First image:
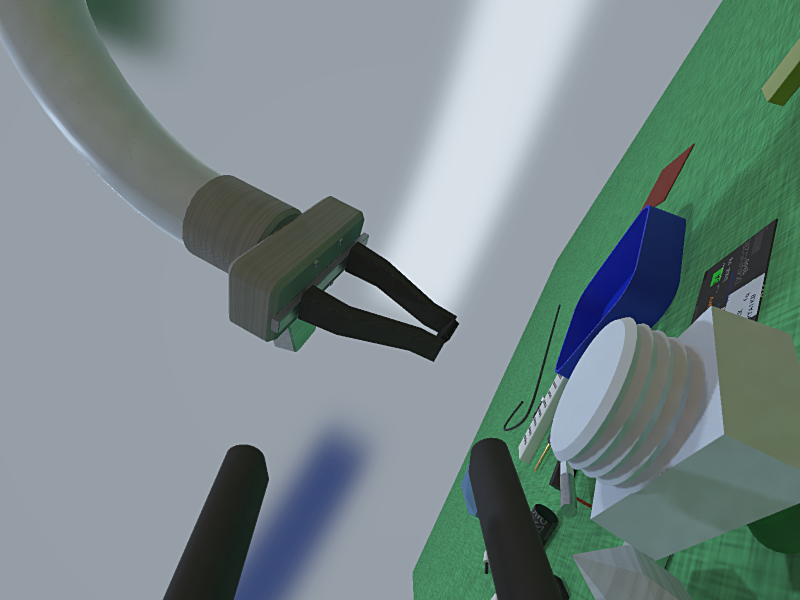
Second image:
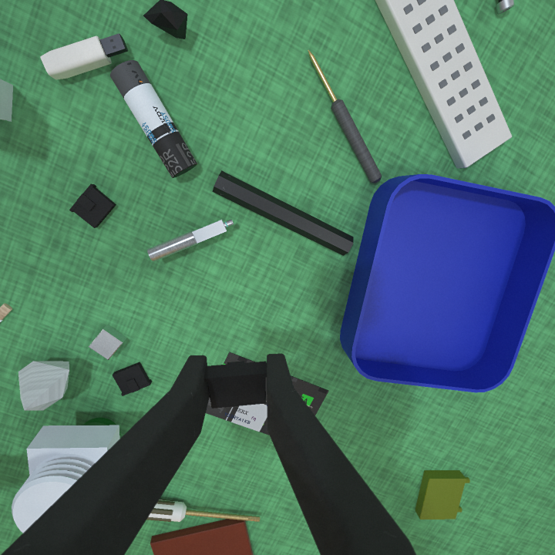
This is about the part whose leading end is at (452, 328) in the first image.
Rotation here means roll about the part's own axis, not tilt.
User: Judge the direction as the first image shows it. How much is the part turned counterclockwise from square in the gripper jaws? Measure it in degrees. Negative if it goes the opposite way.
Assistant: -4
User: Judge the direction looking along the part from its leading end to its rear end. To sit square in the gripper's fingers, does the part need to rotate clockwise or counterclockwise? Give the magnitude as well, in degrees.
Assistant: Counterclockwise, 4 degrees
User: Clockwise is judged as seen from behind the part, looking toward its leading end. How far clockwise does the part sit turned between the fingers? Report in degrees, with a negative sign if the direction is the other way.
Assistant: -4
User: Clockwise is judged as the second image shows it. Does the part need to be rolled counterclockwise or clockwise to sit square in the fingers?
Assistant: Clockwise
